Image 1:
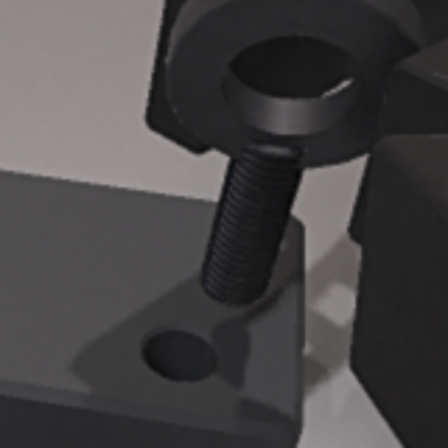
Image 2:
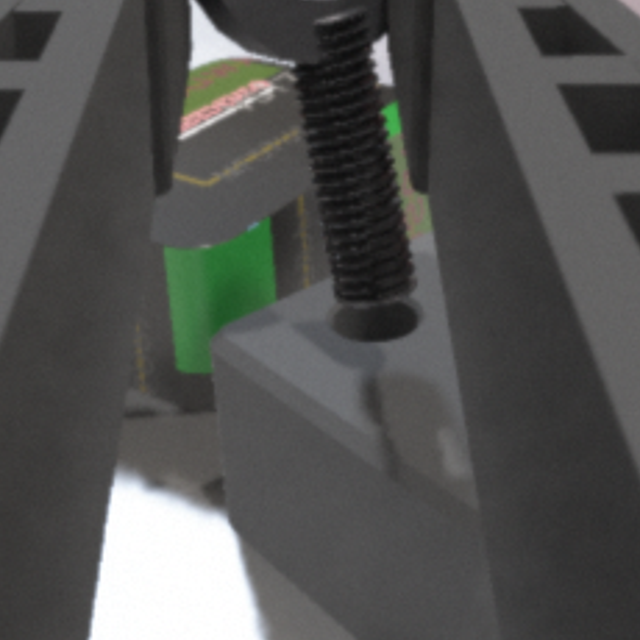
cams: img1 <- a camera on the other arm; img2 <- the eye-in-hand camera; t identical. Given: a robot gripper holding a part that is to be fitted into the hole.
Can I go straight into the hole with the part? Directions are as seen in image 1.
No. Swing the part's rear end 11° away from the viewer, pivoting on its tip. Move the part 3.9 mm to the left and 6.3 mm toward the viewer. Then slide it straight in.
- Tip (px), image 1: (233, 281)
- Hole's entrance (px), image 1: (181, 352)
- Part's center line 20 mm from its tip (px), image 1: (265, 167)
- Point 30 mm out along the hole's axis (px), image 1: (227, 146)
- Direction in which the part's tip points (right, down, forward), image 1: [0.02, 0.58, 0.81]
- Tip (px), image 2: (376, 291)
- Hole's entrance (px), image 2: (375, 315)
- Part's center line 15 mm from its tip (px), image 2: (346, 135)
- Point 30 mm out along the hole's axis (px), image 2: (357, 27)
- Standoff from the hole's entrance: 6.9 mm
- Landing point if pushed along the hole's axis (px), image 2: (380, 357)
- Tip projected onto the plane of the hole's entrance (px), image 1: (222, 324)
